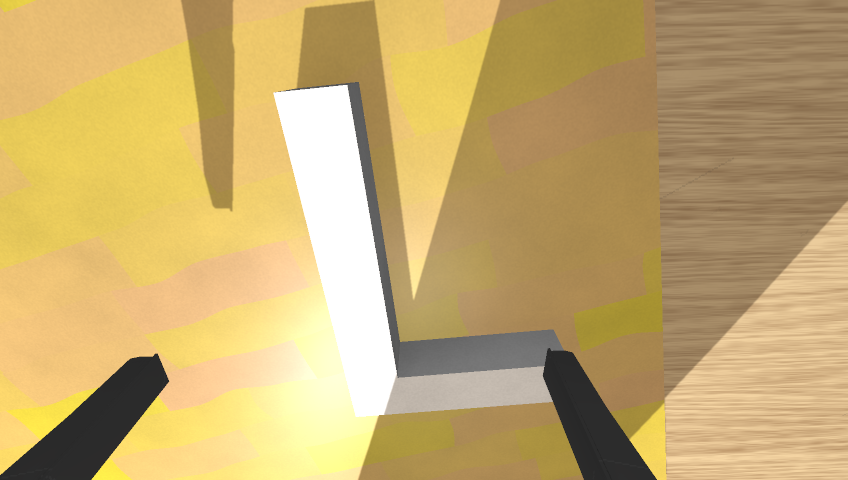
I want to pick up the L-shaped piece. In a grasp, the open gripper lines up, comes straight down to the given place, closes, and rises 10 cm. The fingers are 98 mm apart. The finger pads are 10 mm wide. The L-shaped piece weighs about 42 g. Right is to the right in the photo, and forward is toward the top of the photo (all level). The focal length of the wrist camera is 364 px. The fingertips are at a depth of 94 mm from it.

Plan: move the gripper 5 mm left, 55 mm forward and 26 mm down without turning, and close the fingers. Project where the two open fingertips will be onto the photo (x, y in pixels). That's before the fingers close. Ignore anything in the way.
[142, 130] and [524, 126]

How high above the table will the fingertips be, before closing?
9 mm

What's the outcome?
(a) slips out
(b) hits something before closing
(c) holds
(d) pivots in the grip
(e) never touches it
c

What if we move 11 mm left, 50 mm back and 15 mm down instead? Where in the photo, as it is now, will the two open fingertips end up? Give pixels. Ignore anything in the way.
[201, 442] and [480, 438]

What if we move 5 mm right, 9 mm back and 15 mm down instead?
[220, 351] and [541, 347]

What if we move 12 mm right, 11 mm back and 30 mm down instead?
[264, 325] and [548, 321]
